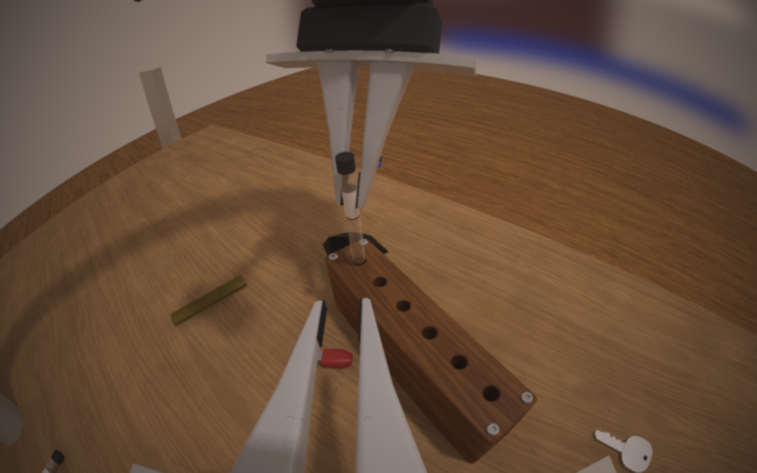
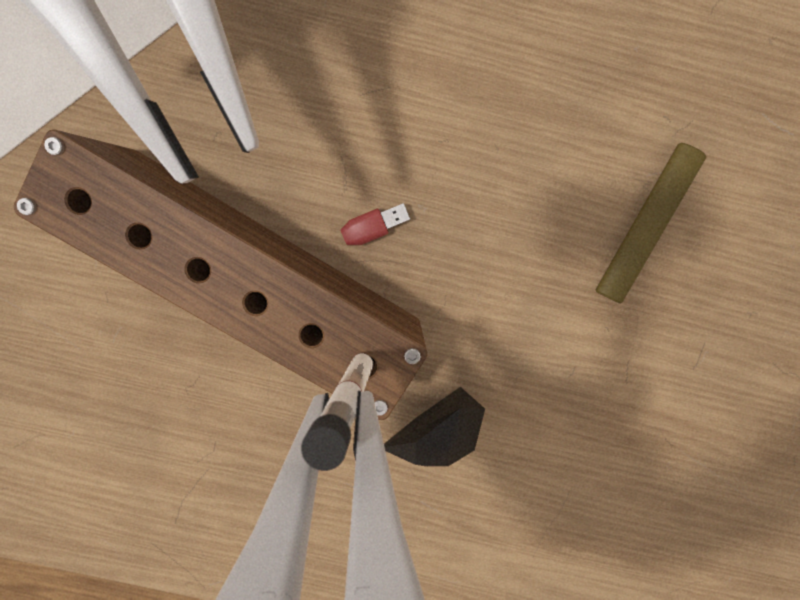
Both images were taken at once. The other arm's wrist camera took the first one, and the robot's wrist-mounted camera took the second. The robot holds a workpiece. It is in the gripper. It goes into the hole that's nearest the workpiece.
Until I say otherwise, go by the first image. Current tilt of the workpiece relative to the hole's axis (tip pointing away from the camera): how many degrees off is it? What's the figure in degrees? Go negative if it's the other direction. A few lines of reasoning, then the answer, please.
If it were straight, the workpiece would be seen about 47° from end-on
It's seen about 42° from end-on
Its rear end leans 47 - 42 = 5° toward the camera, so its tip points away from the camera
Answer: +5

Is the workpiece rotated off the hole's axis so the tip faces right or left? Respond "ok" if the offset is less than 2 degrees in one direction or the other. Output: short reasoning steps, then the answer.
Tip at (359,259)
50 mm back along its center line: (350,203)
If it were straight, that would be at (351,198)
The difference has a component of 0.8 px left
At about 1.7 px/mm, that's 0.8 / 1.7 = 0.5 mm
Its rear end leans asin(0.5 / 50) = 1° that way, so its tip points right
Answer: ok

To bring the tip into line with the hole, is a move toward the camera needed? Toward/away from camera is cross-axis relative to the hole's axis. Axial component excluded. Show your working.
The first image: tip at (359,259), hole at (359,260)
The second image: tip at (362,363), hole at (366,367)
Let g be the gap along the axis, d the offset away from the first image's camera, and s the offset to the right in the first image
s ≈ -0.3 mm
In the first image it looks 0.4 mm out along the axis: 0.73 g + 0.69 d = 0.4
In the second image it looks -1.7 mm across the axis (right is positive): 0.68 d - 0.74 s = -1.7
Solving: g = 3.2 mm, d = -2.8 mm
Answer: no

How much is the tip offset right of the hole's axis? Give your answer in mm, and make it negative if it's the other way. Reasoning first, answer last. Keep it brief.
Tip at (359,259), hole at (359,260)
Gap along the axis ≈ 3.2 mm
Pushed straight in, it lands at (359,262)
Its miss has a component of 0.4 px left
Scale that way ≈ 1.43 px/mm
Offset = 0.4 / 1.43 = 0.3 mm
Answer: -0.3
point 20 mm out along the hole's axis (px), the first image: (356,238)
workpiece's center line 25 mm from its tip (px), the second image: (354,380)
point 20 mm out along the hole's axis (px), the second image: (362,384)
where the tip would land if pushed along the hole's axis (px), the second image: (362,361)
